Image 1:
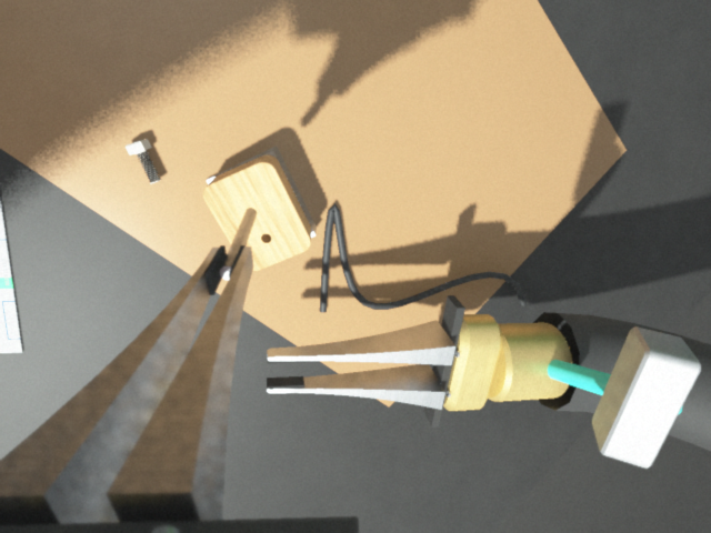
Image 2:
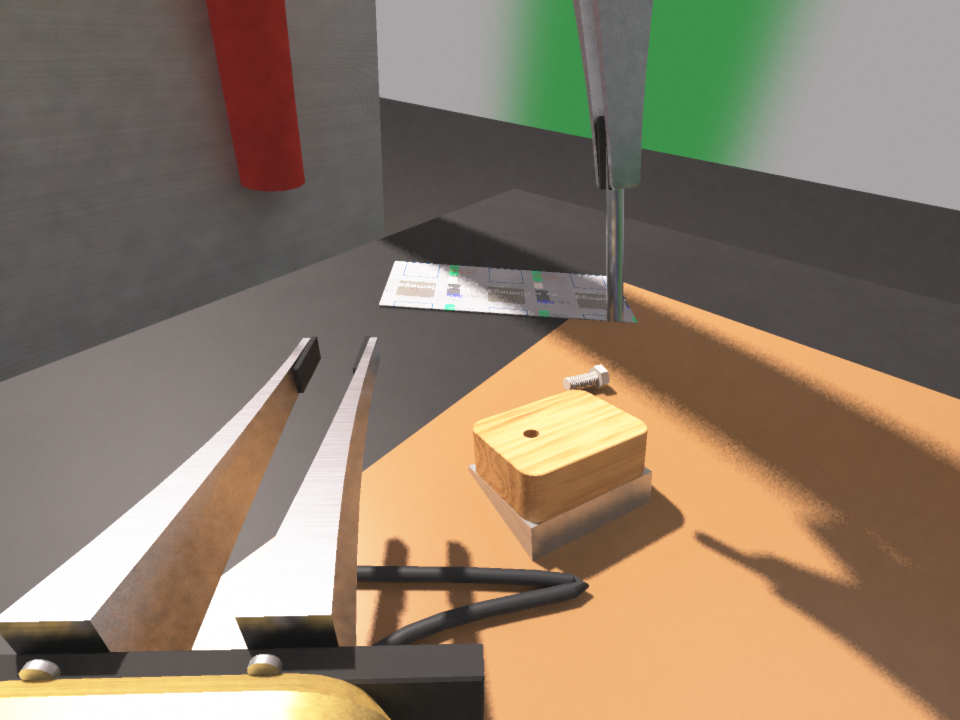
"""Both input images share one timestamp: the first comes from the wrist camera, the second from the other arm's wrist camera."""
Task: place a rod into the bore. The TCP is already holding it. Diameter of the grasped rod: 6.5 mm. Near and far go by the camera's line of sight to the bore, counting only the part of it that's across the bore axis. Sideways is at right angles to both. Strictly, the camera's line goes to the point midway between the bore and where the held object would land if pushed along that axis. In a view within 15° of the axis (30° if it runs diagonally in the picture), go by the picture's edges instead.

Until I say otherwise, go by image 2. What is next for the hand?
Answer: Tilt the rod's tail end 3 deg to the right, pivoting on its leading end. Shift the rod 34 mm to the left and 10 mm toward the viewer. Then push it straight in.
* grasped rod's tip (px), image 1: (251, 213)
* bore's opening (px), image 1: (266, 238)
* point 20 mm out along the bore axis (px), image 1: (262, 250)
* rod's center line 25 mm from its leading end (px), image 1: (243, 232)
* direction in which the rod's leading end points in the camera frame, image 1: [-0.06, -0.48, 0.87]
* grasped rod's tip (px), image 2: (614, 319)
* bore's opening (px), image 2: (531, 433)
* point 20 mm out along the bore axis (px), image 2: (530, 393)
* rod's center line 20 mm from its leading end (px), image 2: (615, 270)
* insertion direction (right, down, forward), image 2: [0.05, 0.92, 0.38]
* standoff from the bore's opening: 50 mm
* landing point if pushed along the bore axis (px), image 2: (609, 425)
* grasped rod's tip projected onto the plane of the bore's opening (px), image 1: (262, 187)
